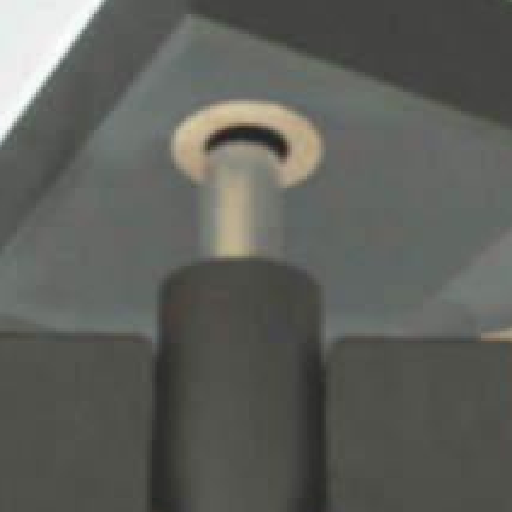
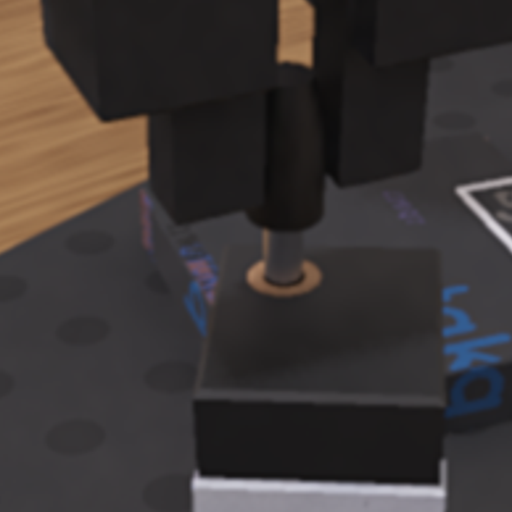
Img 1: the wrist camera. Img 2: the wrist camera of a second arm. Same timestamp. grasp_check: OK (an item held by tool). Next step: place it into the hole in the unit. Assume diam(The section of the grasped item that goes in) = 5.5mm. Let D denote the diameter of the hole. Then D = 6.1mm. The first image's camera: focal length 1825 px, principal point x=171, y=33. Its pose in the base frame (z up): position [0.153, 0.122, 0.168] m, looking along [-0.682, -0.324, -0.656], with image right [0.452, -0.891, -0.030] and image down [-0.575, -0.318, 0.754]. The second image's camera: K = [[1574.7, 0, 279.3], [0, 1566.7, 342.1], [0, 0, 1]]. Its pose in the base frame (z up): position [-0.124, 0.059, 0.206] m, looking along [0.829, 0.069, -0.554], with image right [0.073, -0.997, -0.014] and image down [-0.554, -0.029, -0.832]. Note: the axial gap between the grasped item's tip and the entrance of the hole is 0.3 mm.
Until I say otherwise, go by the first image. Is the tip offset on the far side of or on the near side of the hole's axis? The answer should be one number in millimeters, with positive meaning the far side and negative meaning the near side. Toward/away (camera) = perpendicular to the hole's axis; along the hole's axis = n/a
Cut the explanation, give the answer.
0.4
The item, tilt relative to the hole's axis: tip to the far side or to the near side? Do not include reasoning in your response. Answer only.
near side
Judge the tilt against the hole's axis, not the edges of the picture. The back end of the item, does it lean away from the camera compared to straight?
Yes
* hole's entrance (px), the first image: x=246, y=149
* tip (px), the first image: x=241, y=155
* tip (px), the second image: x=282, y=276
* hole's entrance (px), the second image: x=284, y=276
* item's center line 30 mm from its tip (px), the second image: x=287, y=87
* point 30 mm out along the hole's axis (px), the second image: x=281, y=80
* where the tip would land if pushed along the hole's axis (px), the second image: x=282, y=278
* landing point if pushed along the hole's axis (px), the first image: x=241, y=152
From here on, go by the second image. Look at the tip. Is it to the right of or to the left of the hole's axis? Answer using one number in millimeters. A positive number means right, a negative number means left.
-0.2
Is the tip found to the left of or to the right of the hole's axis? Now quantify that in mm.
left, 0.2 mm
